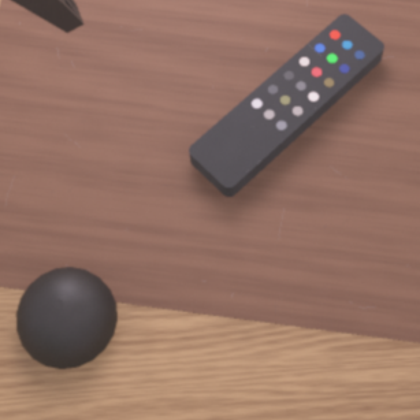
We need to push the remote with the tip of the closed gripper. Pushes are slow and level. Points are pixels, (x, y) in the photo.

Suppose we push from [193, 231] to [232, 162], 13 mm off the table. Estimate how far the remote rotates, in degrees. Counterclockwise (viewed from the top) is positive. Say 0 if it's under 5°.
0
